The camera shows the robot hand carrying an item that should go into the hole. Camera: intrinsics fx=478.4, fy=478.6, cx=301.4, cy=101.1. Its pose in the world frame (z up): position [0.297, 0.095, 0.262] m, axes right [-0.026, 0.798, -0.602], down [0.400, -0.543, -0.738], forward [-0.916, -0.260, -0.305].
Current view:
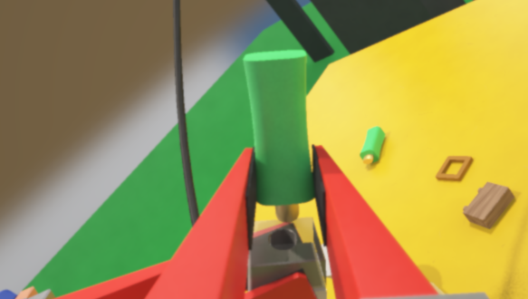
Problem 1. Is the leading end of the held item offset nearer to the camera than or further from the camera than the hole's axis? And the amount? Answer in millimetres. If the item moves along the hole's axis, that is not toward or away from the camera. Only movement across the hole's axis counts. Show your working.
Tip at (287, 214), hole at (282, 238)
Gap along the axis ≈ 1.8 mm
Pushed straight in, it lands at (287, 219)
Its miss has a component of 18.9 px further from the camera
Scale that way ≈ 1.55 px/mm
Offset = 18.9 / 1.55 = 12.2 mm
So: Further, 12.2 mm
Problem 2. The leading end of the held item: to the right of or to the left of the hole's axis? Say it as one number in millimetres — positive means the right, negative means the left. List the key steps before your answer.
Tip at (287, 214), hole at (282, 238)
Gap along the axis ≈ 1.8 mm
Pushed straight in, it lands at (287, 219)
Its miss has a component of 5.8 px to the right
Scale that way ≈ 3.29 px/mm
Offset = 5.8 / 3.29 = 1.8 mm
So: 1.8
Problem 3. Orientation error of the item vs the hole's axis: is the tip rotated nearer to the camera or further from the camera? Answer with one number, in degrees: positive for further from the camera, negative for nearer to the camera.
0
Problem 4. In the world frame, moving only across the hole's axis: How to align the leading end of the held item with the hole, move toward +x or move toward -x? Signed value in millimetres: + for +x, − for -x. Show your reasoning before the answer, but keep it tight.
Move to the right ≈ -1.8 mm, along [-0.08, 0.81, -0.58]
Move further from the camera ≈ -12.2 mm, along [-0.98, -0.18, -0.11]
x: -1.8 × -0.08 + -12.2 × -0.98 = 12.1 mm
So: 12.1
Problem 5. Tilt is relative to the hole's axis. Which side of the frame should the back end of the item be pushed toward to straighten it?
Right
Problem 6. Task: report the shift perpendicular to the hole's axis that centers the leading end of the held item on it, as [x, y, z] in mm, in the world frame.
[12.1, 0.8, 2.4]
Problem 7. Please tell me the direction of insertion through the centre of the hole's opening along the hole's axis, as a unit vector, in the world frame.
[0.19, -0.56, -0.80]
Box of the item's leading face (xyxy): [276, 206, 299, 222]
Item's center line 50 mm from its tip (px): (275, 56)
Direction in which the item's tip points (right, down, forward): [0.07, 0.97, 0.22]
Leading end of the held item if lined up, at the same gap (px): (282, 232)
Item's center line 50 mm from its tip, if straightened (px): (281, 56)
